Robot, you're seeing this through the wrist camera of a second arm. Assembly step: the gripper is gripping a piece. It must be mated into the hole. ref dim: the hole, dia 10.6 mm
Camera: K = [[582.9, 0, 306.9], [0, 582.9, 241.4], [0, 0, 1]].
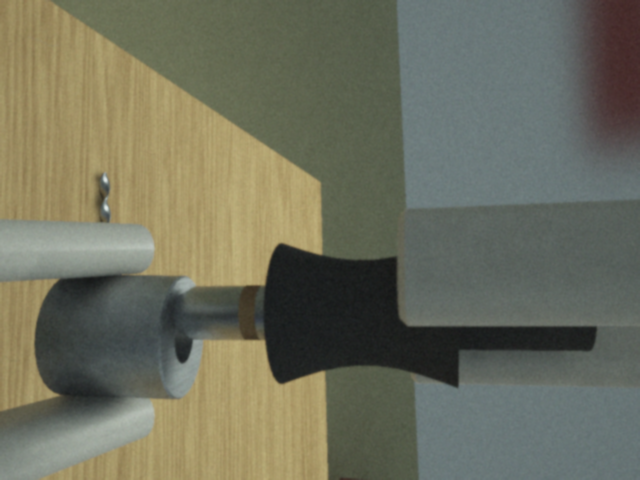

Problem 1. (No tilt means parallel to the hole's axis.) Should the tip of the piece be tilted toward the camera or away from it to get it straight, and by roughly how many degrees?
Toward the camera, 4°

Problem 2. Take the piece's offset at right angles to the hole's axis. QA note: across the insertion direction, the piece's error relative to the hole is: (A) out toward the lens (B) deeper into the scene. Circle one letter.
A

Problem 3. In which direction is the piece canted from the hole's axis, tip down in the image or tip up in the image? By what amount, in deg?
down, 1°

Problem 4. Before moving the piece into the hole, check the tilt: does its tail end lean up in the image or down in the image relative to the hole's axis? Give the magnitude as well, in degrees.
up, 1°

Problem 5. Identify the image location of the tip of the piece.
(182, 312)

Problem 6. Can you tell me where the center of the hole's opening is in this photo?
(184, 336)

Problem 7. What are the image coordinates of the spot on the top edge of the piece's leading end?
(183, 293)

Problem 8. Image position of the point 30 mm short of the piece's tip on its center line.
(335, 312)

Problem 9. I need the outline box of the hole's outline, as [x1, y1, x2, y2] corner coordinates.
[174, 309, 193, 363]

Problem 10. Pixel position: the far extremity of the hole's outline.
(193, 336)

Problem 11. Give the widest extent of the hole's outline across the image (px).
54 px

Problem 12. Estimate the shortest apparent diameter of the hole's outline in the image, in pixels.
19 px

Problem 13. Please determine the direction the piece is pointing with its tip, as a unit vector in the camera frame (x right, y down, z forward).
[-0.98, 0.03, 0.21]

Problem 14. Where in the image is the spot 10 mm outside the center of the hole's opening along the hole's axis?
(233, 337)

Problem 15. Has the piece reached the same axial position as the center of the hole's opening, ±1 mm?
yes

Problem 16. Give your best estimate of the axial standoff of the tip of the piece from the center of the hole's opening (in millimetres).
0 mm

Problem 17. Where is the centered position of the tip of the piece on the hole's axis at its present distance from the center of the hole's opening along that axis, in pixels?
(186, 336)

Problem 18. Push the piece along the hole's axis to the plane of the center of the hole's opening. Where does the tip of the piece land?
(180, 312)
